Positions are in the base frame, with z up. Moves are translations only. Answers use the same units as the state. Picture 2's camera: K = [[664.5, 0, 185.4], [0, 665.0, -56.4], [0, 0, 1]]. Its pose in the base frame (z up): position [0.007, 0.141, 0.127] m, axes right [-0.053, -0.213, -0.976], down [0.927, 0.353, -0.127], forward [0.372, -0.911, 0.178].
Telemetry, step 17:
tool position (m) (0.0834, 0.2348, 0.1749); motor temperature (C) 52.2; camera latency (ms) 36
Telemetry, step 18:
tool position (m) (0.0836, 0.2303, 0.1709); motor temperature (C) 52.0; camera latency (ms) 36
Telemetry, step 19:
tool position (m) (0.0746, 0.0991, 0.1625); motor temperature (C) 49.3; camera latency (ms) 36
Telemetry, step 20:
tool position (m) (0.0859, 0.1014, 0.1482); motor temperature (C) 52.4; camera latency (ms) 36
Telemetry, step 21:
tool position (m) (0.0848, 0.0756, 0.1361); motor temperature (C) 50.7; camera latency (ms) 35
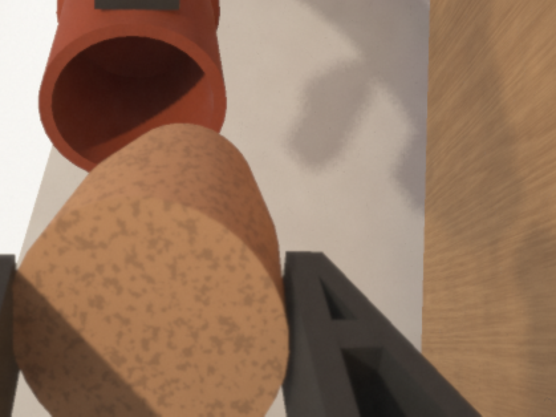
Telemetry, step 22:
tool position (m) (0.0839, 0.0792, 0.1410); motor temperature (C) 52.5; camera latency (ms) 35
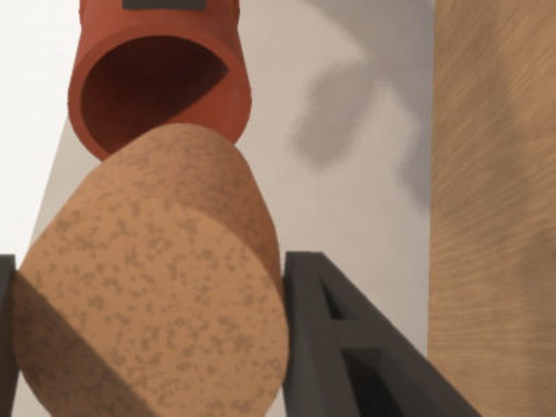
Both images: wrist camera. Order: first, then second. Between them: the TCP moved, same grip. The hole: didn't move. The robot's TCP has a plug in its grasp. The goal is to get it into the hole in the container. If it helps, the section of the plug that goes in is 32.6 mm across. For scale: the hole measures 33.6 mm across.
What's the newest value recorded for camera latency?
35 ms
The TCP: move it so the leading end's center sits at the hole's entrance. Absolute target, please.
(0.0845, 0.0549, 0.1518)
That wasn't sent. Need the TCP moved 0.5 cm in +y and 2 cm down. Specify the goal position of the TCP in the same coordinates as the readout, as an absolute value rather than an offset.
(0.0839, 0.0842, 0.1210)
